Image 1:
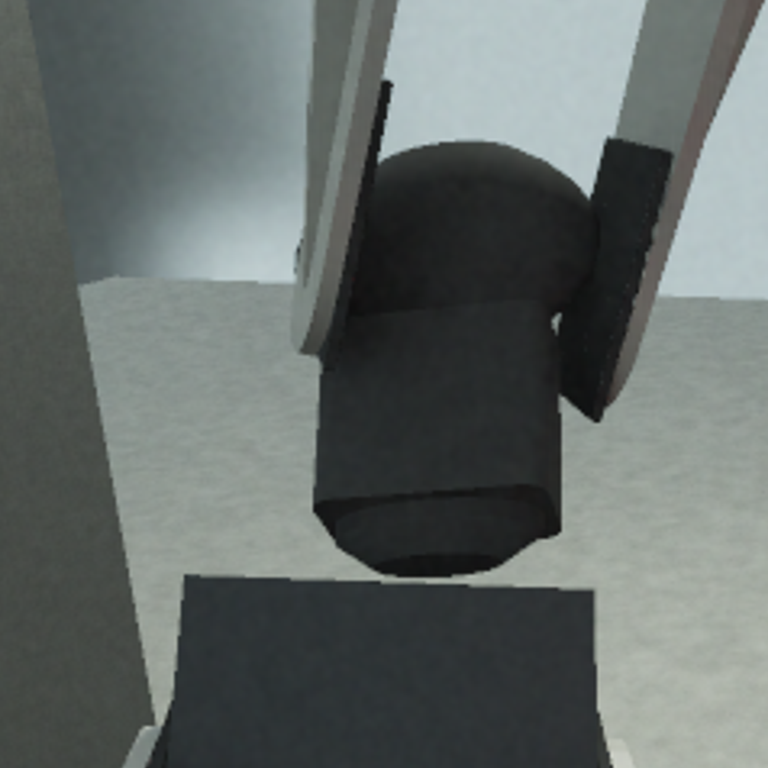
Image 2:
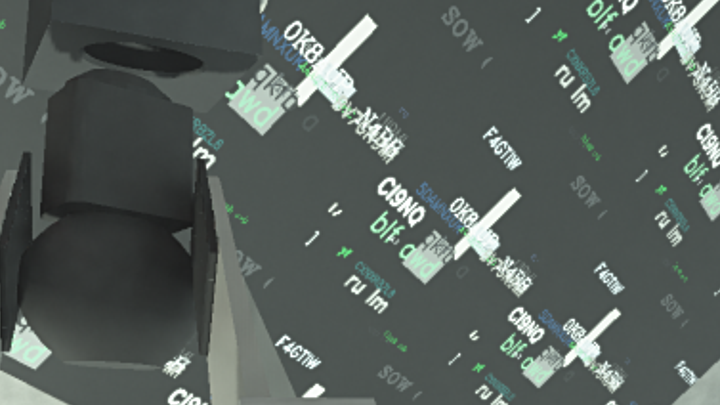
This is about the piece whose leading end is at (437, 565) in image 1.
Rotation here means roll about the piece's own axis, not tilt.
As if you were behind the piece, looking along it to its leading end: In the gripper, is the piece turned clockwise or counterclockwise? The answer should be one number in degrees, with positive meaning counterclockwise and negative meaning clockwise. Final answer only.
-30.1

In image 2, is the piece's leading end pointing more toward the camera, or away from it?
away

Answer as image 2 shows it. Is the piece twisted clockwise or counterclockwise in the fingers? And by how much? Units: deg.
clockwise, 30.1°

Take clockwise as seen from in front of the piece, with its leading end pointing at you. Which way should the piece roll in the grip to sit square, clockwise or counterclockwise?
clockwise

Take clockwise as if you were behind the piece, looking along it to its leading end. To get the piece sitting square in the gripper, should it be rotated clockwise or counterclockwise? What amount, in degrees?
counterclockwise, 30.1°
